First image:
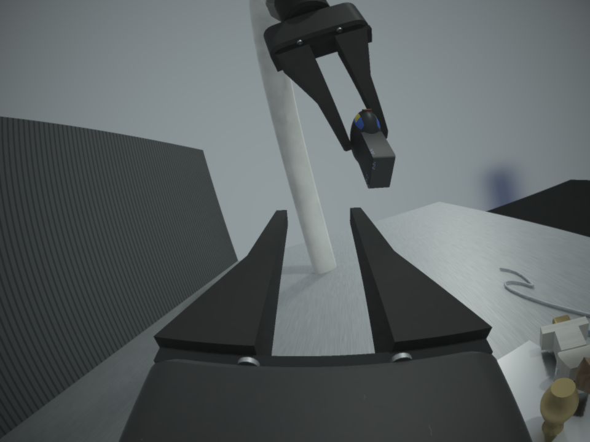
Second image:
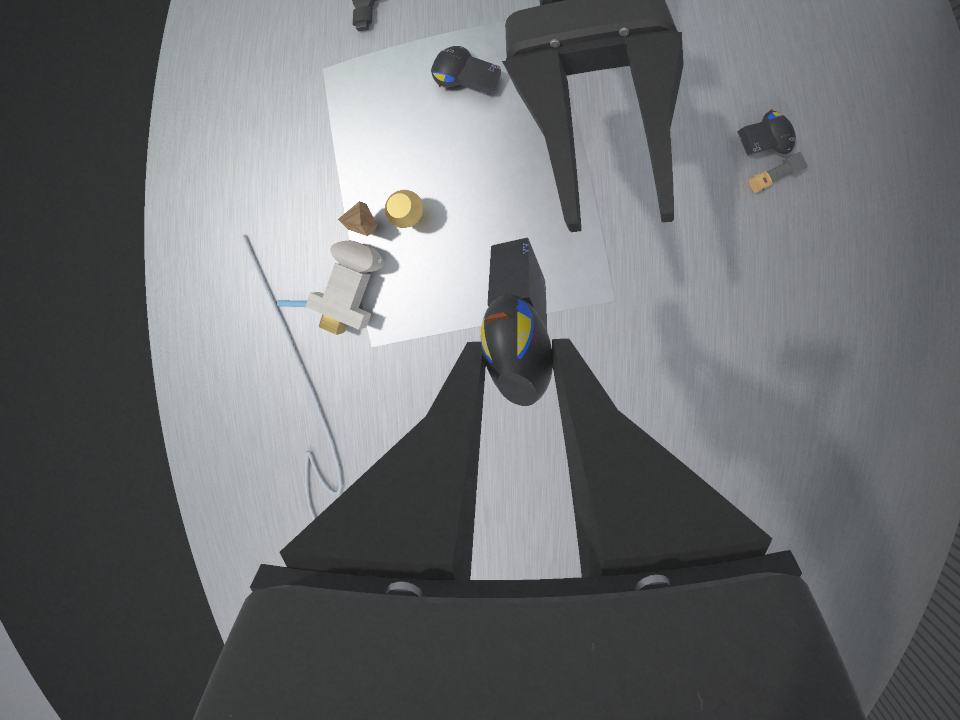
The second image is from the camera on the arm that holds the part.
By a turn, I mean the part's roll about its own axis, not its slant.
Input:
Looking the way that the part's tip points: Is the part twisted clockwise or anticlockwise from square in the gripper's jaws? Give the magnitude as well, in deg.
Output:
16° anticlockwise

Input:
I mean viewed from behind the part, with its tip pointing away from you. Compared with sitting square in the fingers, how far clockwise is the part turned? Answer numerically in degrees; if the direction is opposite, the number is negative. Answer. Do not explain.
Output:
-16

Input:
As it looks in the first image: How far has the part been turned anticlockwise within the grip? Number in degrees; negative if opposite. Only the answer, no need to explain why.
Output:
-16

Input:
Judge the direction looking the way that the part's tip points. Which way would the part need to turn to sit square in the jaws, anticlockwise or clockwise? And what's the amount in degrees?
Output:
16° clockwise
